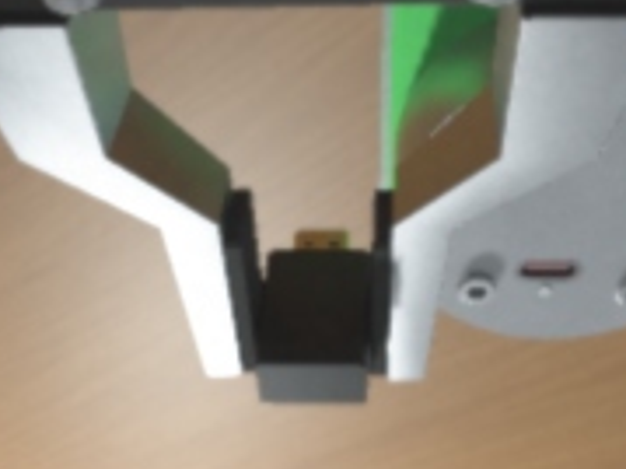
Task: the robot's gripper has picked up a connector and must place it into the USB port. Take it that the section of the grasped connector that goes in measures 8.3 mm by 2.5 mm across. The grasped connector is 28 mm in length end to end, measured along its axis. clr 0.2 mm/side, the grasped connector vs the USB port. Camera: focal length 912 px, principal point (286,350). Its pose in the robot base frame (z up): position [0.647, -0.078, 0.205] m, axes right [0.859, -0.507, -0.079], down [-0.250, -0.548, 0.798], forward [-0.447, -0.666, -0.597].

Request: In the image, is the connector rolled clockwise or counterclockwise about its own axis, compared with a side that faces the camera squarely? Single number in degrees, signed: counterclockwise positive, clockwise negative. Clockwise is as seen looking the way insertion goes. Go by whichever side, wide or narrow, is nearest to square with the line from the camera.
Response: 5.3

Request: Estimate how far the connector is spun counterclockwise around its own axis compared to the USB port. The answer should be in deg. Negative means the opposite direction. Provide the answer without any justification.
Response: 0.0

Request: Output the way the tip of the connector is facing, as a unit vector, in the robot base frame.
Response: [-0.04, -0.07, -1.00]

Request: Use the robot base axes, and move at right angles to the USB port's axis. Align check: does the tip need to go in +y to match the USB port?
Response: No

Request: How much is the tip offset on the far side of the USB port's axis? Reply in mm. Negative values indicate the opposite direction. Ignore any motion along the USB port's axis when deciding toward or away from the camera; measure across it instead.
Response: -17

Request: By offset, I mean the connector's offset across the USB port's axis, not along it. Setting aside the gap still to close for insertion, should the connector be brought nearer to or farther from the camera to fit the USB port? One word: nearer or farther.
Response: farther

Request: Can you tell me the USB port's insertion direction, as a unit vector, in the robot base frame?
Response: [-0.04, -0.07, -1.00]

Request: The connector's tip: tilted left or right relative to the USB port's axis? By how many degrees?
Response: 0.5° left

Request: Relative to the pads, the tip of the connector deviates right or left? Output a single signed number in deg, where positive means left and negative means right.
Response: 0.7

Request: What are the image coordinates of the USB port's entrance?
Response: (547,270)

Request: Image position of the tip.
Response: (322,235)

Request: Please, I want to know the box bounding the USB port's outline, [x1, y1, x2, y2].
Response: [519, 264, 575, 277]

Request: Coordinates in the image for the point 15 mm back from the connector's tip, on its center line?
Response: (317,309)

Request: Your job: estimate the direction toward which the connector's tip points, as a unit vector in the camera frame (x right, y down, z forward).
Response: [0.08, -0.75, 0.66]

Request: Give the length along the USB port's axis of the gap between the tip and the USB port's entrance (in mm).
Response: 8

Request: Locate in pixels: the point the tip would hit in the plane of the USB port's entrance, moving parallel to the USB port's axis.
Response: (325,200)
